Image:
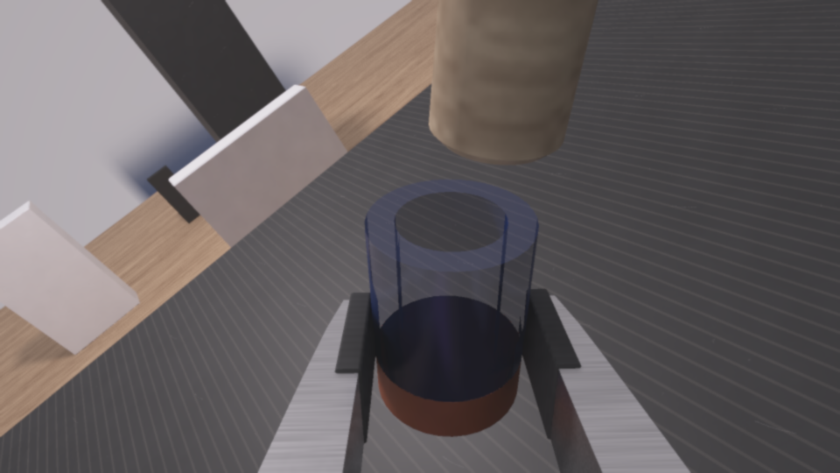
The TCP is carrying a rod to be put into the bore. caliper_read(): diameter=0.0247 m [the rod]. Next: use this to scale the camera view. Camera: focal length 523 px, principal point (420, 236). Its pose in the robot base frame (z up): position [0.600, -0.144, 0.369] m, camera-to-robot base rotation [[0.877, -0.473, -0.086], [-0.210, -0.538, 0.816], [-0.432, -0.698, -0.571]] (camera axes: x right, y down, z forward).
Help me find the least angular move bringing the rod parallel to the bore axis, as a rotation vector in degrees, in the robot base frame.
[-4, -3, 2]
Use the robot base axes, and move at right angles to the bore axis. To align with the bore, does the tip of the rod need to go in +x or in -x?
-x
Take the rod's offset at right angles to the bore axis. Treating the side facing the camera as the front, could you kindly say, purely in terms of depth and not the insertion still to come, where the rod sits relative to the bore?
In front of it
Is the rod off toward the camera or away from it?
toward
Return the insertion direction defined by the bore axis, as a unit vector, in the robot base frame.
[-0.43, 0.00, -0.90]
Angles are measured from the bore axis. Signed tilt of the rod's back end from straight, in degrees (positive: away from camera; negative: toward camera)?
-3°
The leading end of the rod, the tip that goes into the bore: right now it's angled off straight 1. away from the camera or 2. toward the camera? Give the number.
1
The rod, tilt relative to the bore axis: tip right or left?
Left
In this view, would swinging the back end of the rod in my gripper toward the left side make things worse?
No
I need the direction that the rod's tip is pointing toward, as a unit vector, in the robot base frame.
[-0.48, 0.07, -0.87]
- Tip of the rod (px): (494, 137)
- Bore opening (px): (450, 219)
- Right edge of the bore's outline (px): (508, 221)
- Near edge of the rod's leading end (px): (495, 164)
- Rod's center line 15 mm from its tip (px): (507, 56)
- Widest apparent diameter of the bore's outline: 114 px
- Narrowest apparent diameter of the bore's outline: 60 px
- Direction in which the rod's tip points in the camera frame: [-0.06, 0.80, 0.60]
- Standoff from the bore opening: 22.0 mm
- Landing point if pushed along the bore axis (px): (487, 236)
